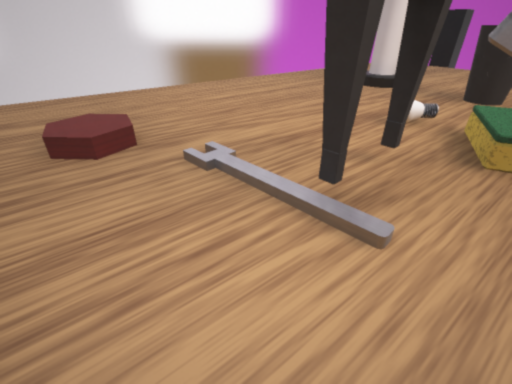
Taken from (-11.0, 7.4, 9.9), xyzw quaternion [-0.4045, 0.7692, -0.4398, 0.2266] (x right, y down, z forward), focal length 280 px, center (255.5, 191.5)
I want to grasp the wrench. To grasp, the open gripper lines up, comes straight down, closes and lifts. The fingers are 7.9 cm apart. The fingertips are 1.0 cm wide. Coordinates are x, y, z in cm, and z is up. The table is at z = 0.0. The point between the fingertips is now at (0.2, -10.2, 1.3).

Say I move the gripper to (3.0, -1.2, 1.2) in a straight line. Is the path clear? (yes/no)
yes
